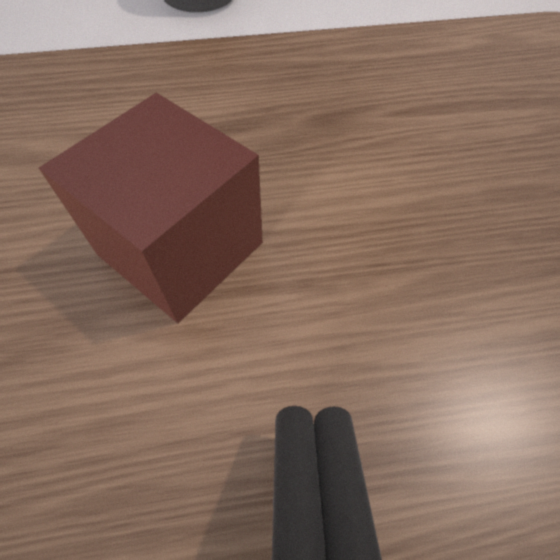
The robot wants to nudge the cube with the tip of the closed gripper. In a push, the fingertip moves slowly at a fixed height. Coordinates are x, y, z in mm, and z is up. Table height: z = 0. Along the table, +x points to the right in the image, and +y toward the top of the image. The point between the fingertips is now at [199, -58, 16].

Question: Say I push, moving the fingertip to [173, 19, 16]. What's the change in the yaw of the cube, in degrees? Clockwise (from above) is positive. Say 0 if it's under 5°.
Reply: -31
